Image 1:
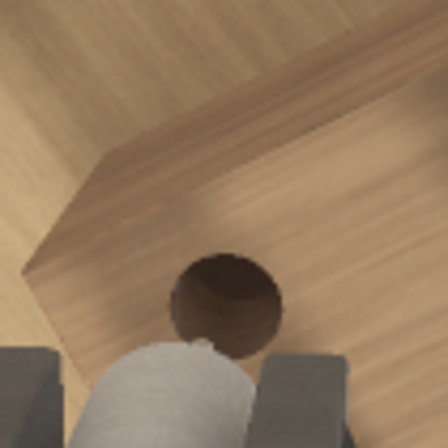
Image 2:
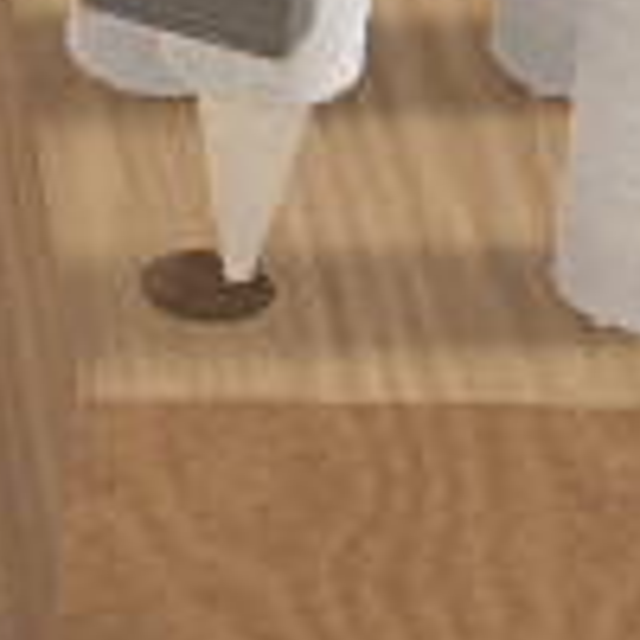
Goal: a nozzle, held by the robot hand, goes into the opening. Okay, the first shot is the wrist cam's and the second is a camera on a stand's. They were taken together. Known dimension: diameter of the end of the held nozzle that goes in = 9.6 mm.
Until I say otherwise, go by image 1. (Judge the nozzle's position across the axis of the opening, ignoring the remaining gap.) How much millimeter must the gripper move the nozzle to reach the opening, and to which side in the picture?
1 mm to the right

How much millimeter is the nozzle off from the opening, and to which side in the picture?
1 mm to the left

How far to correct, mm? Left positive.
-1 mm

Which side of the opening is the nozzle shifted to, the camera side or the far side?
The far side, 3 mm.
